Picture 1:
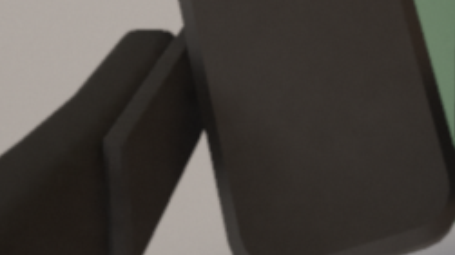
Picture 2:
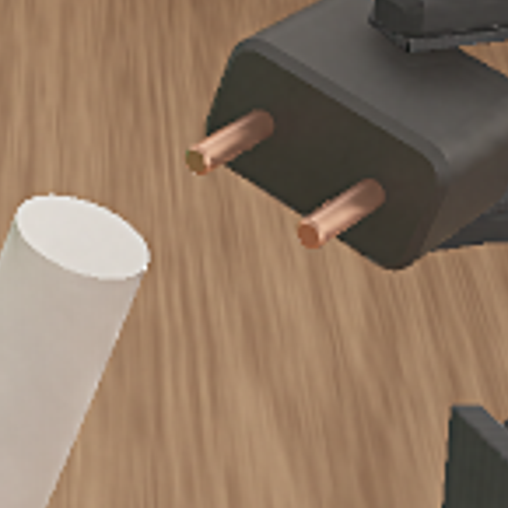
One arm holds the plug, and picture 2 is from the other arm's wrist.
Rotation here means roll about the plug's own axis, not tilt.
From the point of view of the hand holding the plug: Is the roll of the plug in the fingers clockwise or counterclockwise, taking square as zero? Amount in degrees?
16° counterclockwise
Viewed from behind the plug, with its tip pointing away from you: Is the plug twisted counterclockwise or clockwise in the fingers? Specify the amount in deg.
16° counterclockwise
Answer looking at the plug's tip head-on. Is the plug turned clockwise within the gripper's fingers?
Yes
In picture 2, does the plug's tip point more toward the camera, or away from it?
Toward
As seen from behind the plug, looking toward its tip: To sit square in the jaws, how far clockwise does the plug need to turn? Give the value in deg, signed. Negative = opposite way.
16
